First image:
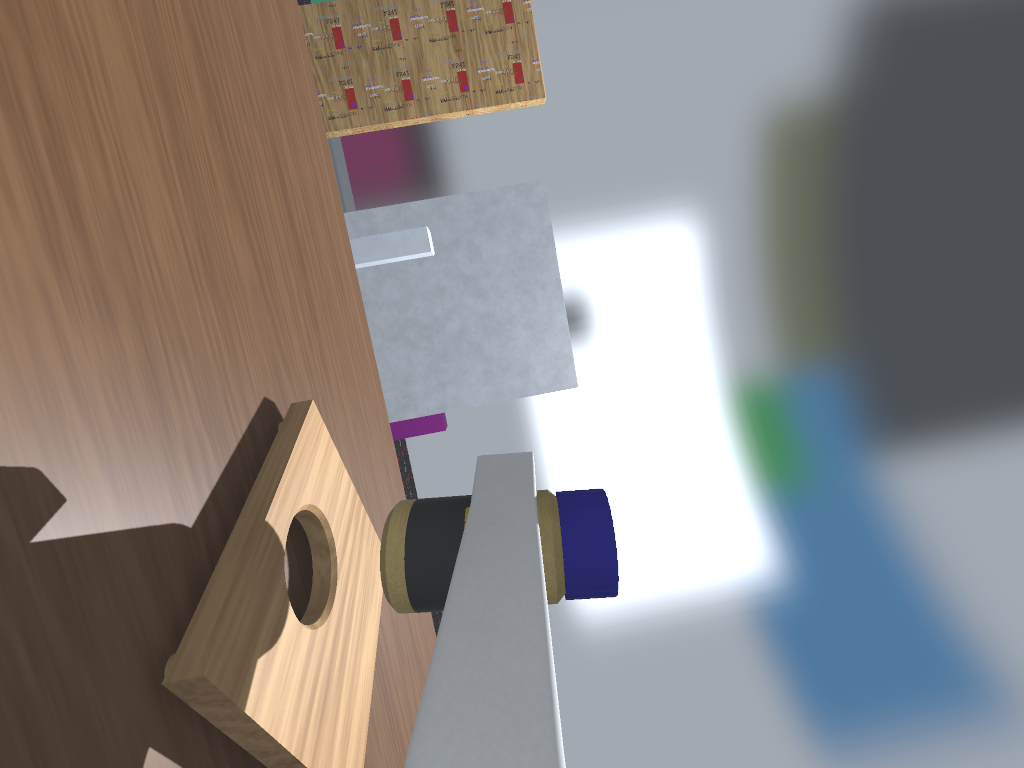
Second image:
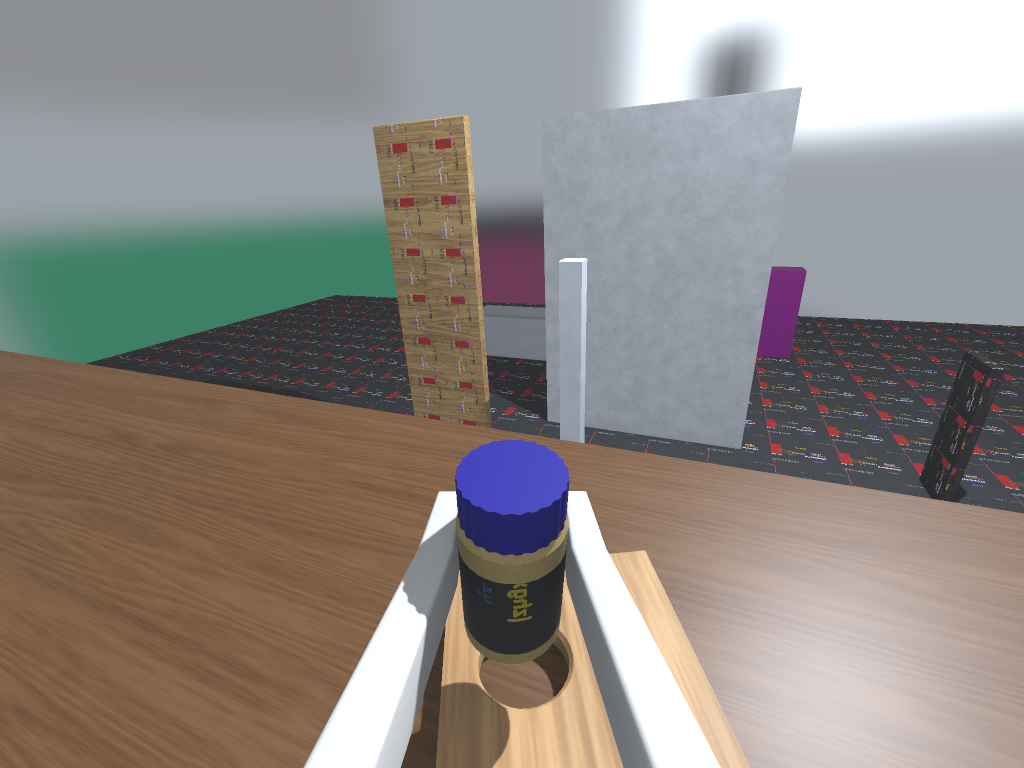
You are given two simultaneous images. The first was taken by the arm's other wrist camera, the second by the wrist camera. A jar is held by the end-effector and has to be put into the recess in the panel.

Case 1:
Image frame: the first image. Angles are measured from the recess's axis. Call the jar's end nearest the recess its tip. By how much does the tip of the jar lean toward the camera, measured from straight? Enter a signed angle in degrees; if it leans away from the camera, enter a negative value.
-3°
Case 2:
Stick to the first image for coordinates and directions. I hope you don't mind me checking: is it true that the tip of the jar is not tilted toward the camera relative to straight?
Yes
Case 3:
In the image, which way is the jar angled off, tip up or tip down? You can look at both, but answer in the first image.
Tip up
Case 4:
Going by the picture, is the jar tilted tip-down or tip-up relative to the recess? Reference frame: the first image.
tip-up
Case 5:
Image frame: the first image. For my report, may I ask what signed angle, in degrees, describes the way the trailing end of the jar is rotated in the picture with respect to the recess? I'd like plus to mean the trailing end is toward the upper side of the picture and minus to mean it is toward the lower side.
-7°
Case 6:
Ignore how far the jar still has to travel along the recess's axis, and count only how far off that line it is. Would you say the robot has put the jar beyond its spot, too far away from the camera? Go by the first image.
No
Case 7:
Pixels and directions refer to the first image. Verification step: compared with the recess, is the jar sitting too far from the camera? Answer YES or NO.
NO
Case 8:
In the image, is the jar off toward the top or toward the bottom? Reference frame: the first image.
Bottom
